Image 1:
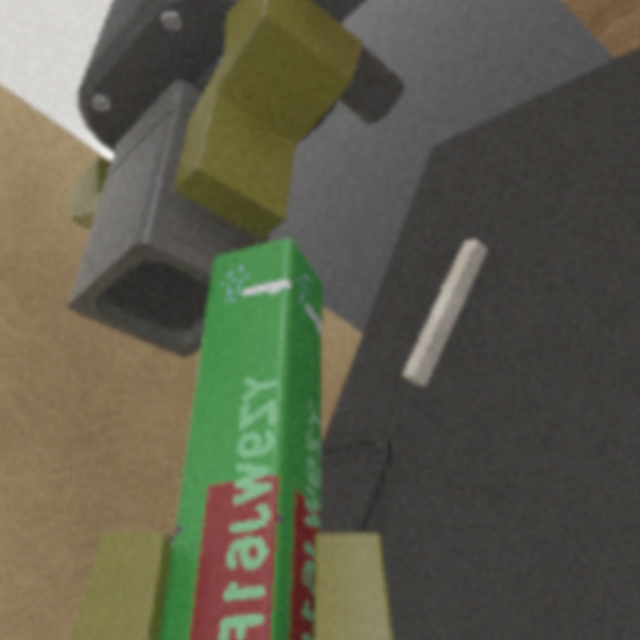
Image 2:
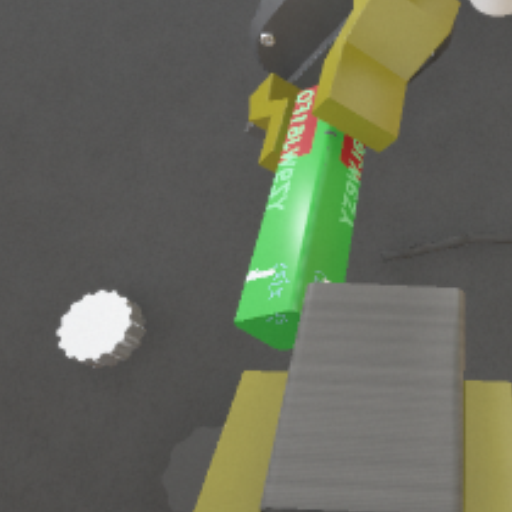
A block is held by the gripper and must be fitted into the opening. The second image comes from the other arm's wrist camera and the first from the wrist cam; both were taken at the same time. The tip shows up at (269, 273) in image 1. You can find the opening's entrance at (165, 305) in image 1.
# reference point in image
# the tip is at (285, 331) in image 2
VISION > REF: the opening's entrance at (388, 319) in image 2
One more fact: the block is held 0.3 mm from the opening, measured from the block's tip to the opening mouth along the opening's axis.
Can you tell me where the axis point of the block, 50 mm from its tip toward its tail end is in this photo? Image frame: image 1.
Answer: (248, 538)
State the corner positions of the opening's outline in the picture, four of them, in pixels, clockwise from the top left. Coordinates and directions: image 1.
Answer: (97, 307), (148, 262), (233, 303), (179, 343)
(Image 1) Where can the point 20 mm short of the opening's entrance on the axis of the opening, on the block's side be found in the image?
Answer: (148, 392)
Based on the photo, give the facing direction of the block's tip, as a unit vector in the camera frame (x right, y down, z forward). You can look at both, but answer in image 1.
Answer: [0.00, -0.74, 0.68]
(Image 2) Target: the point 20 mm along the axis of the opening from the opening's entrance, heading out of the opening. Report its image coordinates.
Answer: (397, 238)
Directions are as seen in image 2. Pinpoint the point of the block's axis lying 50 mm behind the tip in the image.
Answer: (322, 159)
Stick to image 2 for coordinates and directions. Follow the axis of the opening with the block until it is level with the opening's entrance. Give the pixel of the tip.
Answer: (285, 332)
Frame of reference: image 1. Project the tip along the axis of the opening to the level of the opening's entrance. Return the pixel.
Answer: (269, 272)
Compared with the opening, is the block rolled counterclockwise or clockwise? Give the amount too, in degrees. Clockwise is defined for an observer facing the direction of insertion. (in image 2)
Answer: Clockwise, 27 degrees
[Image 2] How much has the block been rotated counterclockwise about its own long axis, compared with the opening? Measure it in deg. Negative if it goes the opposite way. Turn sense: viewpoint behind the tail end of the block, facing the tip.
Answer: -27
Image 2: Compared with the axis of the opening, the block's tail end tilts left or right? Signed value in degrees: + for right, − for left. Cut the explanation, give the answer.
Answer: -1
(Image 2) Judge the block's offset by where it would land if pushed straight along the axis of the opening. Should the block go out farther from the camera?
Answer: No
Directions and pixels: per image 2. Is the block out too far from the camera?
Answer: Yes
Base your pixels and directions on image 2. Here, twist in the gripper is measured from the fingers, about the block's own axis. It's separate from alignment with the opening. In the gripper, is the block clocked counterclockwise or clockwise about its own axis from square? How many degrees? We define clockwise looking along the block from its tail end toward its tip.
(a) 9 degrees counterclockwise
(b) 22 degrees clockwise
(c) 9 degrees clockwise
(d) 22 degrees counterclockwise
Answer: d
